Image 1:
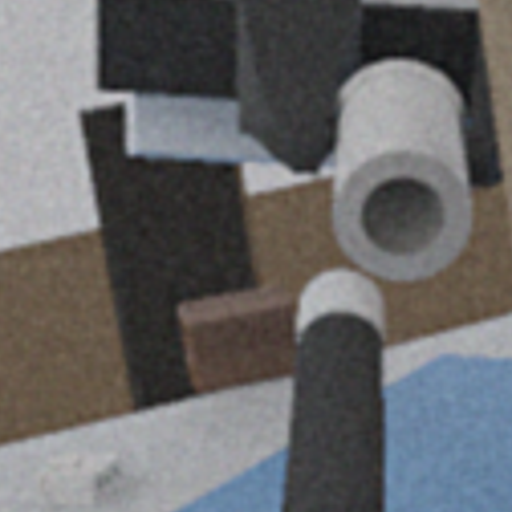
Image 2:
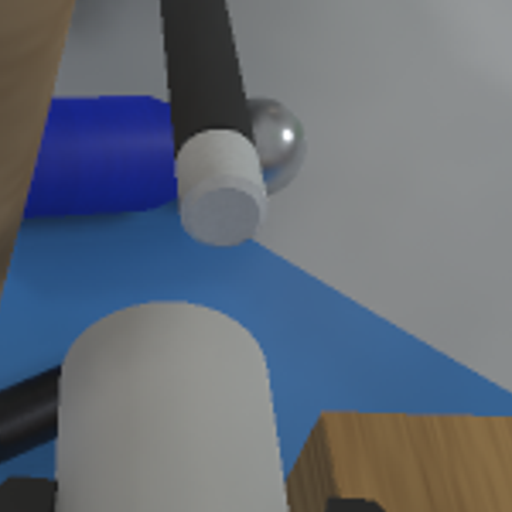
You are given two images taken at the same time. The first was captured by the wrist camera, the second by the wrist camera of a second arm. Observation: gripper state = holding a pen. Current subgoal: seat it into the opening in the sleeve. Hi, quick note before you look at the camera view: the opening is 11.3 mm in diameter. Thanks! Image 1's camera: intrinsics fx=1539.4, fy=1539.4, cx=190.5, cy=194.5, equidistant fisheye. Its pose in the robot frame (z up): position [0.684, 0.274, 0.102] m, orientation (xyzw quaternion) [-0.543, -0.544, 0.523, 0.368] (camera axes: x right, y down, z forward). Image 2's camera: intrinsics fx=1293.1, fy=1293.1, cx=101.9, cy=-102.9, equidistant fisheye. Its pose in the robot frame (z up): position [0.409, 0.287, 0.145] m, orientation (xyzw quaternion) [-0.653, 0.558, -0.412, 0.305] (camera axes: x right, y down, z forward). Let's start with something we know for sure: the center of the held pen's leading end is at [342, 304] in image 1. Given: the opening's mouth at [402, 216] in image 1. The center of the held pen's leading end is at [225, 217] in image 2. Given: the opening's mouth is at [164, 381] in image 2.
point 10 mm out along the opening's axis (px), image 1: [404, 245]
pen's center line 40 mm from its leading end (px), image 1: [334, 485]
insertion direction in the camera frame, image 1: [0.11, -0.35, 0.93]
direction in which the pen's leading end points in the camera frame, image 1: [0.11, -0.35, 0.93]
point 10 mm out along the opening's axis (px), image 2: [160, 313]
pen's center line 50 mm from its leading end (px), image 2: [195, 19]
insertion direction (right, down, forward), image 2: [-0.01, 0.34, -0.94]
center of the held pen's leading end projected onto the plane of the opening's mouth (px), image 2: [247, 385]
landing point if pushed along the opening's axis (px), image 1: [346, 217]

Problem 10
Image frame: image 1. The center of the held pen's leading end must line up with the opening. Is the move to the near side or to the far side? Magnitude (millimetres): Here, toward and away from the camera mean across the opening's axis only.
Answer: near side, 0.1 mm

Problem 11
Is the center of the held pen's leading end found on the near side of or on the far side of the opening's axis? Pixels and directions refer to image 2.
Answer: far side

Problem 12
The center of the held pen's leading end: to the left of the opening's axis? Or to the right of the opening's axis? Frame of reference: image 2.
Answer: right

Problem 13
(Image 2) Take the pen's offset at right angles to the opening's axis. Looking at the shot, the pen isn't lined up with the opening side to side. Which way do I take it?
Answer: Left
